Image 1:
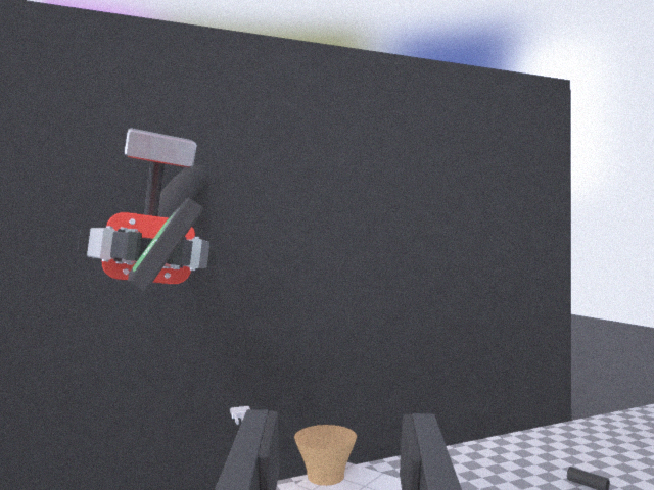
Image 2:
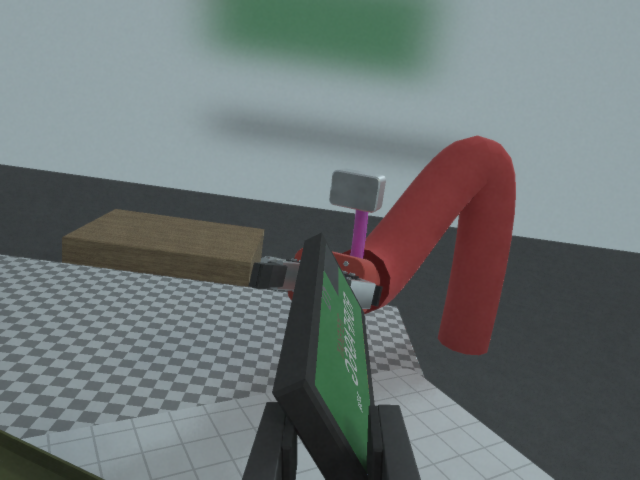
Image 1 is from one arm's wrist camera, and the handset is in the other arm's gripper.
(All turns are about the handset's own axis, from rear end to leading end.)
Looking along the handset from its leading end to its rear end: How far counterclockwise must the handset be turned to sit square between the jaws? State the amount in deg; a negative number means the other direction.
+27
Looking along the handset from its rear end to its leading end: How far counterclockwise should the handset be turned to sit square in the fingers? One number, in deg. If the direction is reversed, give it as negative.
-27
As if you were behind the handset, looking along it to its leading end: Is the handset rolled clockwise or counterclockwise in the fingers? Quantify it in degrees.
Counterclockwise, 27°
